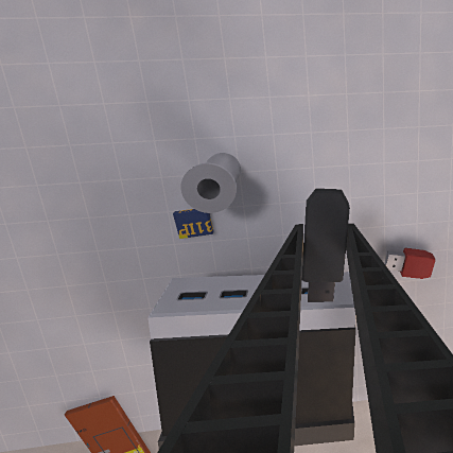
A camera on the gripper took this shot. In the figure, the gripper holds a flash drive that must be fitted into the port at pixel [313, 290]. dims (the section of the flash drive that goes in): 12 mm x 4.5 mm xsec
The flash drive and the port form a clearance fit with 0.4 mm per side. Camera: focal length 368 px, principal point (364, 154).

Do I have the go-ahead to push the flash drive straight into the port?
No. Swing the flash drive's rear end 3° left, pivoting on its tip. Shift the flash drive 3.6 mm left and 28.3 mm away from the camera. Then push it straight in.
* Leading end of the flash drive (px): (320, 299)
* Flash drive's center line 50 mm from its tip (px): (328, 199)
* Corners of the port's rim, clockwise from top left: (301, 288), (324, 287), (325, 293), (301, 294)
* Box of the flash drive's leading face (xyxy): [307, 296, 333, 302]
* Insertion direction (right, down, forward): [-0.05, 0.96, 0.28]

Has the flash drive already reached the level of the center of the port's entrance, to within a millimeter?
No
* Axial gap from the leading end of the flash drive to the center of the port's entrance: 16.1 mm
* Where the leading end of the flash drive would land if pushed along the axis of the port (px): (319, 328)
